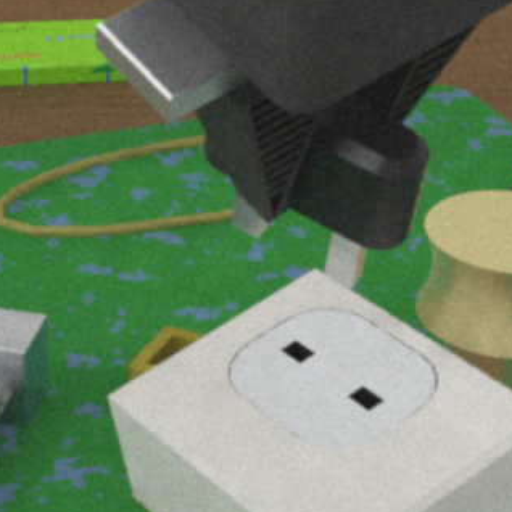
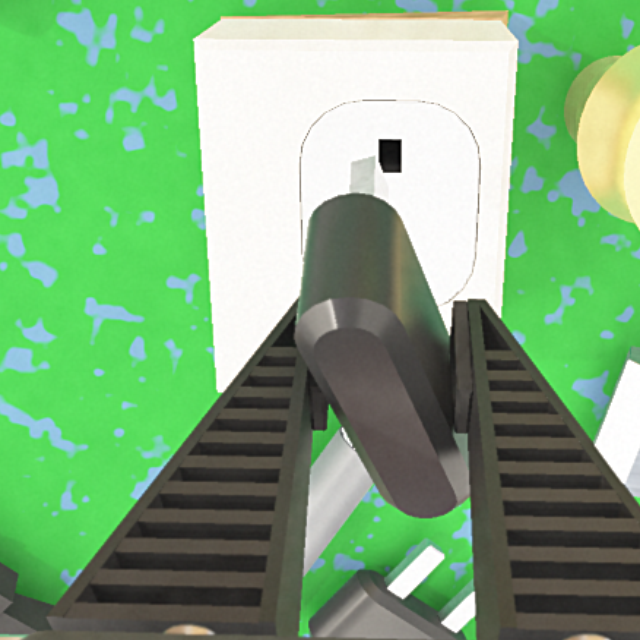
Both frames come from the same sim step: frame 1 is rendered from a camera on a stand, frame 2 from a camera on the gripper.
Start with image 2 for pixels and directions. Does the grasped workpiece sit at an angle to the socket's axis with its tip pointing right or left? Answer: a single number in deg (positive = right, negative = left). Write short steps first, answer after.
Tip at x=392, y=225
30 mm back along its center line: x=391, y=359
If it were straight, that would be at x=391, y=298
The difference has a component of 1.1 px right
At about 7.33 px/mm, that's 1.1 / 7.33 = 0.2 mm
Its rear end leans asin(0.2 / 30) = 0° that way
Answer: 0
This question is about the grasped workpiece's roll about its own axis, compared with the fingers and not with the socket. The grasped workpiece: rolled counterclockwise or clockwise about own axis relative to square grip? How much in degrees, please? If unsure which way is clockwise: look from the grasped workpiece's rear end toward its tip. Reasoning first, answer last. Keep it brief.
Across its tip, its midline runs from x=380, y=228 to x=403, y=222
Square in the fingers, that would run from x=379, y=224 to x=404, y=225
So it's rolled about 19° counterclockwise
Answer: 19° counterclockwise
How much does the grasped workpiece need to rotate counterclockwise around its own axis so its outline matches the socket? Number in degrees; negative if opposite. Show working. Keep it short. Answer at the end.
Across its tip, its midline runs from x=380, y=228 to x=403, y=222
Matched to the socket, that would run from x=379, y=224 to x=404, y=225
So it's rolled about 19° counterclockwise
Answer: -19
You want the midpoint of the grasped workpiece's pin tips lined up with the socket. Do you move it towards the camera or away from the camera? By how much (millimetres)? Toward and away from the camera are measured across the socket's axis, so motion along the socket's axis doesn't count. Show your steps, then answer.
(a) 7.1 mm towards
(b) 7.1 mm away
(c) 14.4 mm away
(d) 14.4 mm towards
Image 2: tip at x=392, y=225, socket at x=389, y=211
Image 1: tip at x=295, y=251, socket at x=331, y=374
Let g be the gap along the axis, d the offset away from image 2's camera, and s the offset to the right in image 2
s ≈ 0.5 mm
In image 2 it looks 2.2 mm out along the axis: 0.31 g + 0.95 d = 2.2
In image 1 it looks 25.7 mm out along the axis: 0.75 g - 0.53 d + 0.38 s = 25.7
Solving: g = 29.0 mm, d = -7.1 mm
Answer: b
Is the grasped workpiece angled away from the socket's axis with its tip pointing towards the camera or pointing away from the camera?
towards
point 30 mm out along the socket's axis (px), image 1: x=315, y=262
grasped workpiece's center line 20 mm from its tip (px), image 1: x=306, y=187
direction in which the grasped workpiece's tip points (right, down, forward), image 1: [-0.06, 0.56, 0.82]
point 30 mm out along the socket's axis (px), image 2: x=388, y=268
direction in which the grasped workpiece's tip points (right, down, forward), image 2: [0.02, -0.66, 0.75]
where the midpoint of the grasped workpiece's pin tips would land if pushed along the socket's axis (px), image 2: x=392, y=175
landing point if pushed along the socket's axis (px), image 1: x=311, y=358
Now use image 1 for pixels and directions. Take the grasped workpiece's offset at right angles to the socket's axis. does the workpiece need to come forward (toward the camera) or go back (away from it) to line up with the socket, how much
forward, 6.1 mm
